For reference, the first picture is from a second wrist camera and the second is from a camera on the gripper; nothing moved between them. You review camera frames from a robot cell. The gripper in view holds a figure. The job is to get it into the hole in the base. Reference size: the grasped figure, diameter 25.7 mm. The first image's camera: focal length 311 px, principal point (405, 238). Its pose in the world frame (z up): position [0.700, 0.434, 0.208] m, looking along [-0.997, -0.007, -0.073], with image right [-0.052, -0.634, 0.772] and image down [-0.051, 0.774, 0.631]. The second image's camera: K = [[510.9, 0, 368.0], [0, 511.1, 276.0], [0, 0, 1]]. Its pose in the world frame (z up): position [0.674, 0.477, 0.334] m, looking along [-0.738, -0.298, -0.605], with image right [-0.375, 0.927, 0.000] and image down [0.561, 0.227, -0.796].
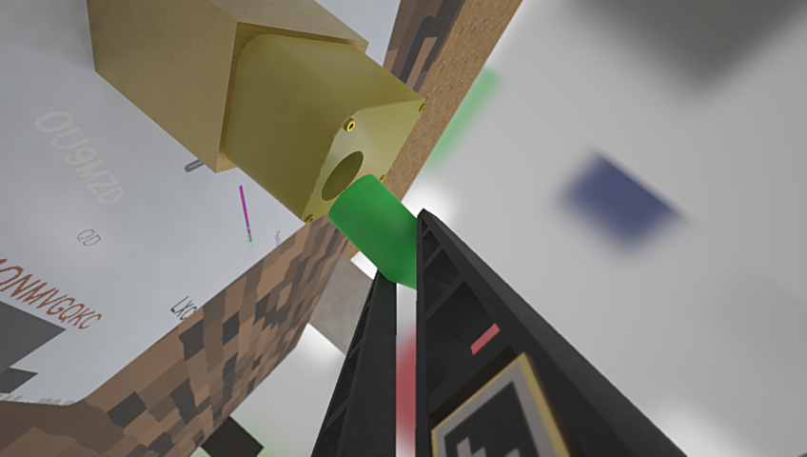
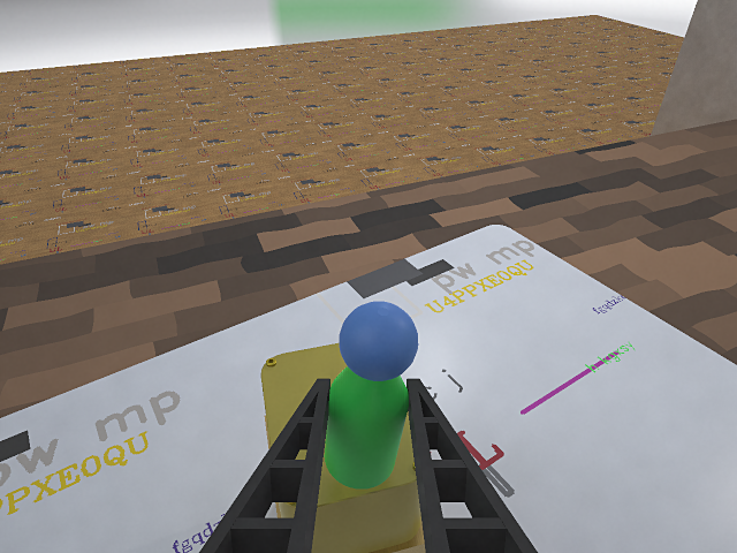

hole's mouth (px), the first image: (343, 176)
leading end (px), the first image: (351, 196)
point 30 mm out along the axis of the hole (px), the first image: (394, 218)
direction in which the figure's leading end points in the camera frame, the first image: [-0.70, -0.71, 0.05]
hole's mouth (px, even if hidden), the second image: (361, 445)
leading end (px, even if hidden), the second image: (359, 456)
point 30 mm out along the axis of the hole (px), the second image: (360, 395)
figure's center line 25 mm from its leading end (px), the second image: (366, 413)
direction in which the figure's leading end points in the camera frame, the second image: [-0.10, 0.78, 0.62]
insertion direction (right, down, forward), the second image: [0.00, 0.80, 0.61]
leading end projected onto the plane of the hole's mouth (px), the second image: (360, 475)
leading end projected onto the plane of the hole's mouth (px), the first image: (328, 178)
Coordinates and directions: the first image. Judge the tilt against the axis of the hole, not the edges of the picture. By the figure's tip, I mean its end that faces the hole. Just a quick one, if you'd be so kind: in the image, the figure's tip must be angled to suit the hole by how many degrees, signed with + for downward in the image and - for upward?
+6°
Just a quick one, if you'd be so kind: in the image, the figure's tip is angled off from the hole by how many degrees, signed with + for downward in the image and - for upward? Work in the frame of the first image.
-6°
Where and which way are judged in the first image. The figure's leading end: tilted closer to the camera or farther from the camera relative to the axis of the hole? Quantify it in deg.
1° closer
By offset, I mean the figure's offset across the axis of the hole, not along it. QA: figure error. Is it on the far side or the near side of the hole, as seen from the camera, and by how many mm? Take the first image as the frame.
Near side, 12.3 mm
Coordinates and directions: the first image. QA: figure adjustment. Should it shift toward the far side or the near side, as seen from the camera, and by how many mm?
Far side, 12.3 mm
